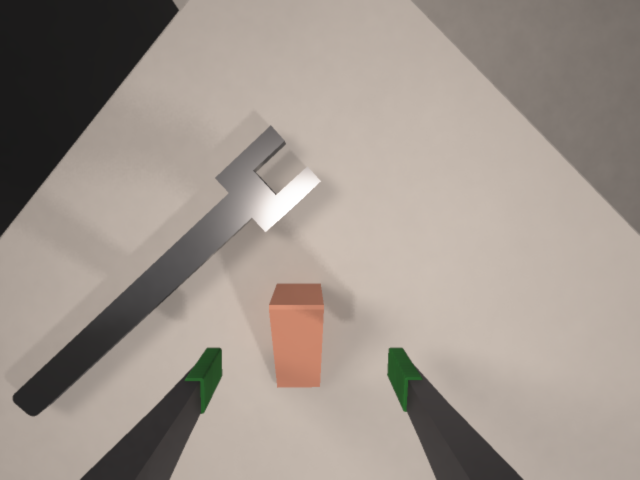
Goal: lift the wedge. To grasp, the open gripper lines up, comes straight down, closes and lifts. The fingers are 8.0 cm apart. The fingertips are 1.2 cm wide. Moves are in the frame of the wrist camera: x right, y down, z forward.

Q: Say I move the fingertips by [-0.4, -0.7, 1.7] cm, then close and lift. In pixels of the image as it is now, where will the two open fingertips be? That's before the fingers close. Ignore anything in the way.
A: [225, 337] and [374, 337]

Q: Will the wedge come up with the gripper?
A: Yes.

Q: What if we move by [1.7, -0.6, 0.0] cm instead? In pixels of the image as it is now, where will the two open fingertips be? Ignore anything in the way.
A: [256, 350] and [421, 350]

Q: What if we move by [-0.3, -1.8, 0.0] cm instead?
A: [215, 325] and [380, 325]

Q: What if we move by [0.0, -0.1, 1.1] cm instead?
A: [229, 351] and [383, 351]
